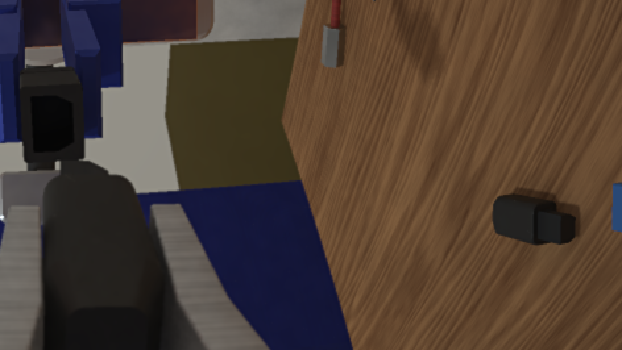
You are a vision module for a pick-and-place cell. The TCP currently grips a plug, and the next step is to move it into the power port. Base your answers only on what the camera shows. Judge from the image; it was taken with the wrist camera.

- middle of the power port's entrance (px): (52, 123)
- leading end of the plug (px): (83, 192)
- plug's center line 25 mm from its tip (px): (91, 248)
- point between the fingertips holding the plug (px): (92, 269)
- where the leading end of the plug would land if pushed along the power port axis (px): (73, 153)
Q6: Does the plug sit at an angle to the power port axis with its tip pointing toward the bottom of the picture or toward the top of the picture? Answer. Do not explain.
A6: up
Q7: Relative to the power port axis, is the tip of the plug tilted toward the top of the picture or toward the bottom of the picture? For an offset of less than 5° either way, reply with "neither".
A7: neither
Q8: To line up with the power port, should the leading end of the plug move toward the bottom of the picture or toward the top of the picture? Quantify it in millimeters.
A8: 7 mm up
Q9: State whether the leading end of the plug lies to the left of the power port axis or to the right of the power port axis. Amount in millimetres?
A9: 5 mm right
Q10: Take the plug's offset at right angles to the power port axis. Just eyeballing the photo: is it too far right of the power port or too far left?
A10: It's too far right.
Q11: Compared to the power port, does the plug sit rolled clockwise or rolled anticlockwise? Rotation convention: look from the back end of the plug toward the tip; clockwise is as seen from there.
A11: clockwise
